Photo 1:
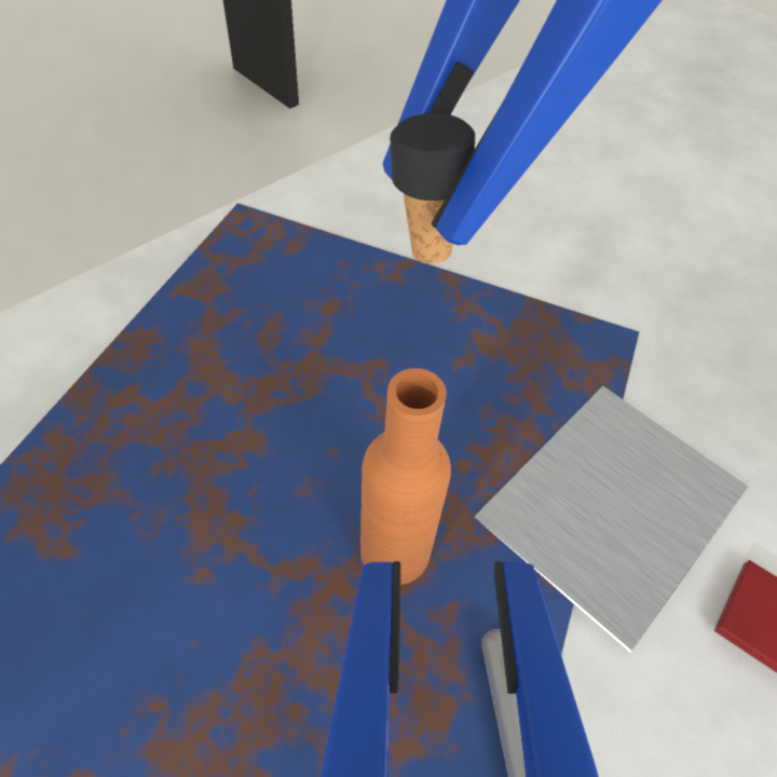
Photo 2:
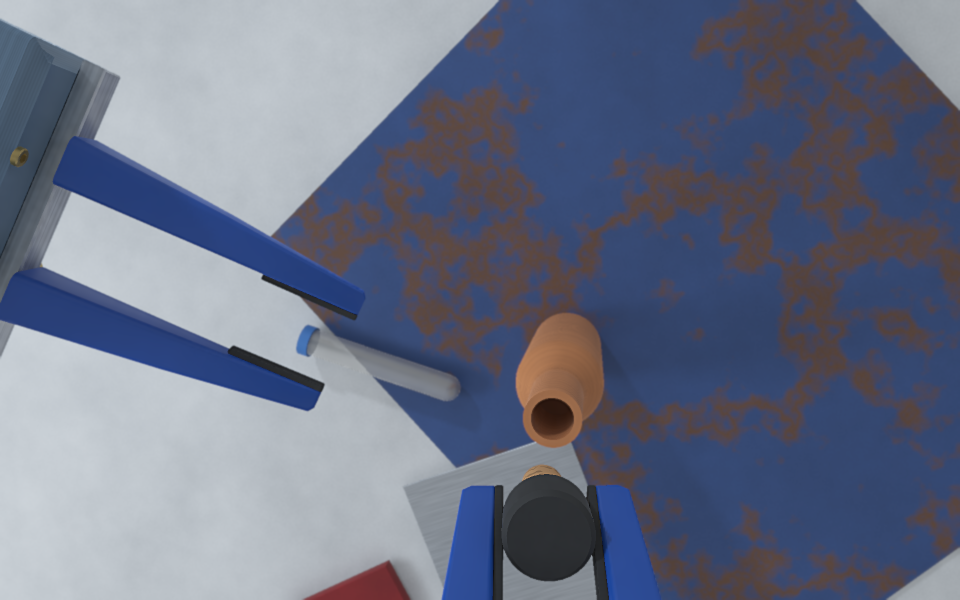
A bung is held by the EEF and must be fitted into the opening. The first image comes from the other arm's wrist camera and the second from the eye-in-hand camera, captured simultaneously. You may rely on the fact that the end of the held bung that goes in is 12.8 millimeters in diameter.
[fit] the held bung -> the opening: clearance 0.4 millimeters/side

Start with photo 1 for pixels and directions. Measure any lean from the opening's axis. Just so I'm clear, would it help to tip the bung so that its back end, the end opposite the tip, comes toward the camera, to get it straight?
Yes

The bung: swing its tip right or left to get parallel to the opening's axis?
Left

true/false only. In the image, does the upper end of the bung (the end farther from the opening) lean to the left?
true

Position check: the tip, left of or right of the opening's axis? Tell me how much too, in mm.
Left, 1.0 mm

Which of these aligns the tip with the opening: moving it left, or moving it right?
Right

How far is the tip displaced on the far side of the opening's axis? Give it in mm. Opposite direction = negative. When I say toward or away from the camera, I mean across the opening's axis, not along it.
+0.4
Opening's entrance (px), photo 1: (417, 391)
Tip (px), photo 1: (431, 251)
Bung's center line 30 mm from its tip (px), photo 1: (432, 133)
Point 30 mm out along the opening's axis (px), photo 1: (425, 328)
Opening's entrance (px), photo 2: (552, 419)
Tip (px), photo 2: (542, 485)
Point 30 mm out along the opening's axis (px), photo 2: (546, 449)
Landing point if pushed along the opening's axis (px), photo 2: (555, 417)
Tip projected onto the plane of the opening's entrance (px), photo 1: (414, 390)

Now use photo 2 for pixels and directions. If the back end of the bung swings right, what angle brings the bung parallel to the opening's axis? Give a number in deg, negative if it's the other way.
-6

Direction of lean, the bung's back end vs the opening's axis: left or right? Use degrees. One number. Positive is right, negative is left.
+6
